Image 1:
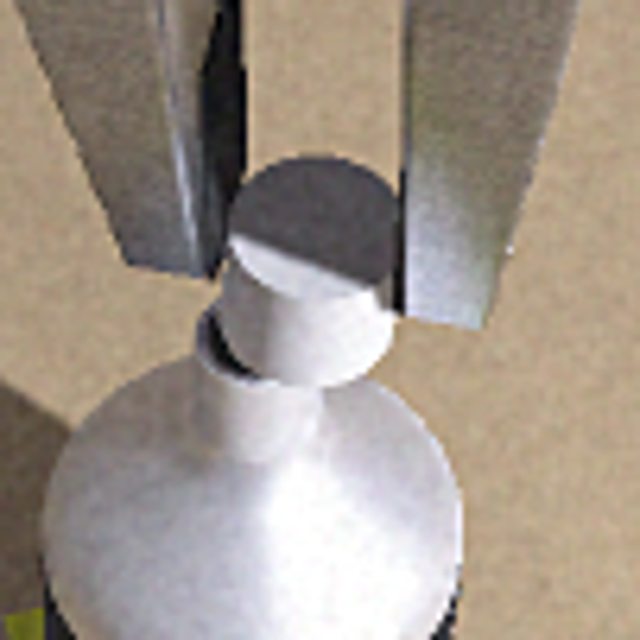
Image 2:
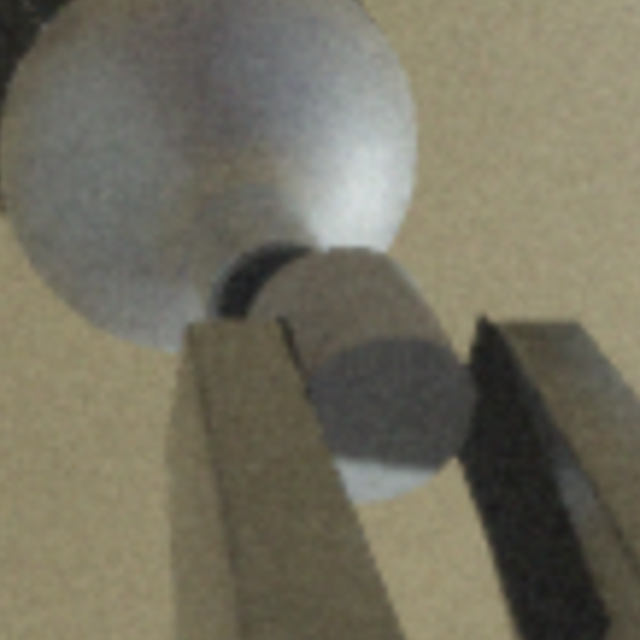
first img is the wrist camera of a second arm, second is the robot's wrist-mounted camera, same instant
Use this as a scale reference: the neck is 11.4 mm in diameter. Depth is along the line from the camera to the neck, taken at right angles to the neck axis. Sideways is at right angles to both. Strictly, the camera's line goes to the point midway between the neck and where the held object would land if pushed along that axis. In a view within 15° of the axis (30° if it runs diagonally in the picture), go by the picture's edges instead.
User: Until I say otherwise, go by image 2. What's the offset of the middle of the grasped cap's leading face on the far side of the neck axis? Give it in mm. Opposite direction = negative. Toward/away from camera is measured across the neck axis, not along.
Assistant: +2.1
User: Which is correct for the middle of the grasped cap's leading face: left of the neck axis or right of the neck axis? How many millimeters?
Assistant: Right, 3.6 mm
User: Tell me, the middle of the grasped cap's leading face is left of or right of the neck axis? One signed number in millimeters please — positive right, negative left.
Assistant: +3.6
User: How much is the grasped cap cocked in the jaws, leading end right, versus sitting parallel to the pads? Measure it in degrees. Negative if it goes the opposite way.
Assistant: -2.7
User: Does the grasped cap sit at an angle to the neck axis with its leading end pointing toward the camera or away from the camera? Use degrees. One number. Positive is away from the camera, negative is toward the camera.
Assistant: -4.7
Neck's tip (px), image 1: (258, 334)
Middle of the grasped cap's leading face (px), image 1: (305, 318)
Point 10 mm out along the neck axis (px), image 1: (260, 261)
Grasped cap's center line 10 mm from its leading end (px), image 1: (314, 251)
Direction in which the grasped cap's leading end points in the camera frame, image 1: [0.05, 0.50, 0.87]
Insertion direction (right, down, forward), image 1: [0.09, 0.56, 0.82]
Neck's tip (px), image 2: (274, 304)
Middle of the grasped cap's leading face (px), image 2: (332, 325)
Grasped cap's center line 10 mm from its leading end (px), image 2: (368, 395)
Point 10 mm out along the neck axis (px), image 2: (300, 365)
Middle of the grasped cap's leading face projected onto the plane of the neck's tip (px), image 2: (323, 305)
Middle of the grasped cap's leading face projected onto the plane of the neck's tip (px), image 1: (304, 343)
